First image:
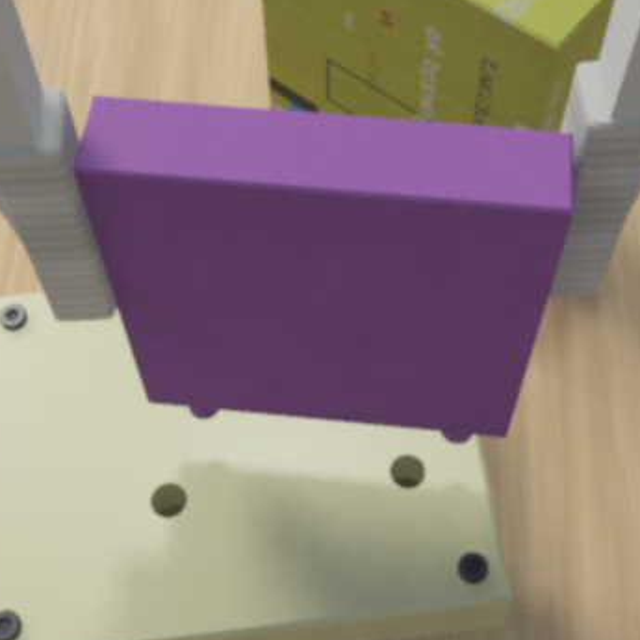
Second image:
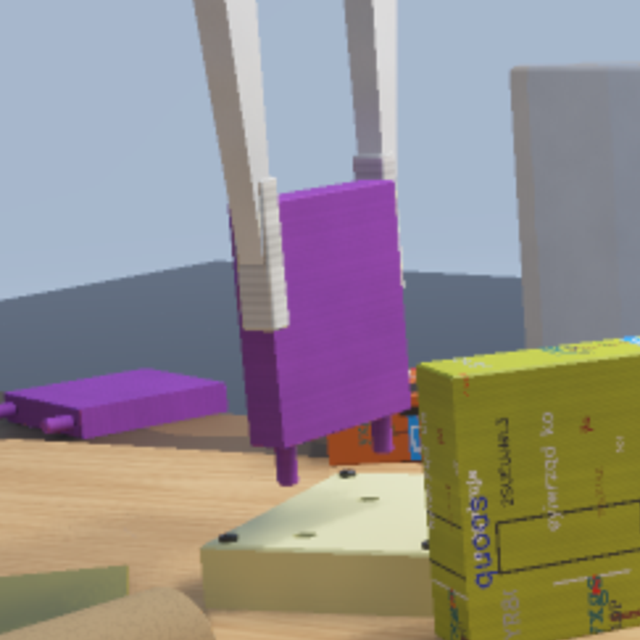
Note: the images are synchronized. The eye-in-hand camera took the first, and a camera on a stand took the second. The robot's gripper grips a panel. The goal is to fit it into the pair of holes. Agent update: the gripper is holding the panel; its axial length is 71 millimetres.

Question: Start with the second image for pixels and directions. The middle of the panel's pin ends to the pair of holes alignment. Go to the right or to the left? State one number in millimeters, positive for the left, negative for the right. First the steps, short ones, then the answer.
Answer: Bottom at (337, 468), pair of holes at (337, 516)
Gap along the axis ≈ 14.9 mm
Pushed straight in, it lands at (341, 524)
Its miss has a component of 4.0 px to the right
Scale that way ≈ 3.87 px/mm
Offset = 4.0 / 3.87 = 1.0 mm
Answer: 1.0
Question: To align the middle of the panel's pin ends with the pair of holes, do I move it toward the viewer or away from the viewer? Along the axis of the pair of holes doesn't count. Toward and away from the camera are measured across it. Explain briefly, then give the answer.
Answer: The second image: bottom at (337, 468), pair of holes at (337, 516)
The first image: bottom at (329, 418), pair of holes at (288, 485)
Let g be the gap along the axis, d the offset away from the second image's camera, and s the offset to the right in the second image
s ≈ 1.0 mm
In the second image it looks 12.5 mm out along the axis: 0.97 g + 0.23 d = 12.5
In the first image it looks 7.5 mm across the axis (right is positive): -0.9 d - 0.43 s = 7.5
Solving: g = 15.0 mm, d = -8.8 mm
Answer: away
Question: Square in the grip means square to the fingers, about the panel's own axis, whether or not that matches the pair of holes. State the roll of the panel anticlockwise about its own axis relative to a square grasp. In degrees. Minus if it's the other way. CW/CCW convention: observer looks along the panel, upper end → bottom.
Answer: -9
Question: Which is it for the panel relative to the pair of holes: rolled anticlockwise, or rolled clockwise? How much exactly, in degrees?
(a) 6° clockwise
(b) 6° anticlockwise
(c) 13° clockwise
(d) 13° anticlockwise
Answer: c
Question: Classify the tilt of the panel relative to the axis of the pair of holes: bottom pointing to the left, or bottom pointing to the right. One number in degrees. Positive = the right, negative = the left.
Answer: 0
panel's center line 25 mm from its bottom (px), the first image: (328, 345)
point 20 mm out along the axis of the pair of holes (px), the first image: (284, 438)
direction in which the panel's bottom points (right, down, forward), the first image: [0.01, 0.54, 0.84]
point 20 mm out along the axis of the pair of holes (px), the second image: (331, 442)
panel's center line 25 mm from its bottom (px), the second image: (329, 372)
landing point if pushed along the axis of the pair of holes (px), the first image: (330, 454)
